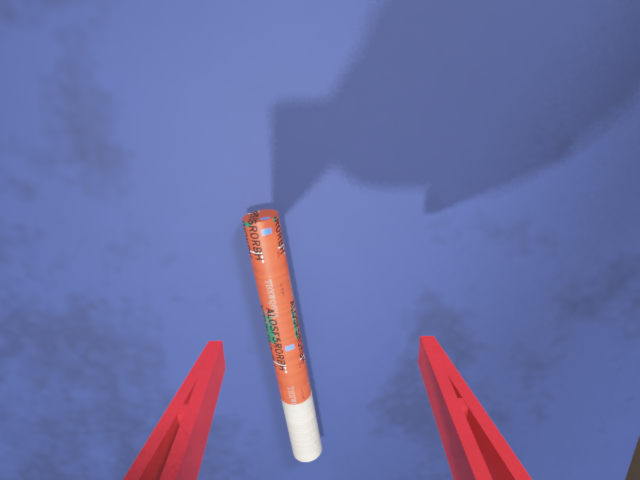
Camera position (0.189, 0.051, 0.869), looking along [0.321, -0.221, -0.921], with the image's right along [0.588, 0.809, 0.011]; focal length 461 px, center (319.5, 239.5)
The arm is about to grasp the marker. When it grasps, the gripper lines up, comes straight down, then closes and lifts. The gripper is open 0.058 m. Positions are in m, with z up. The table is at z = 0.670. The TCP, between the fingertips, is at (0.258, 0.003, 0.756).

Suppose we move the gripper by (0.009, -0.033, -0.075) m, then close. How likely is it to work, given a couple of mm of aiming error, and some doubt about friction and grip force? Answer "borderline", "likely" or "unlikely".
borderline

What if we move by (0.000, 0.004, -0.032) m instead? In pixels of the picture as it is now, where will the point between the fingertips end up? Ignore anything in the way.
(328, 292)

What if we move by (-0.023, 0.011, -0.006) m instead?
(304, 267)

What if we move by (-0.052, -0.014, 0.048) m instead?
(83, 363)

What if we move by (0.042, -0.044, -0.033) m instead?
(293, 421)
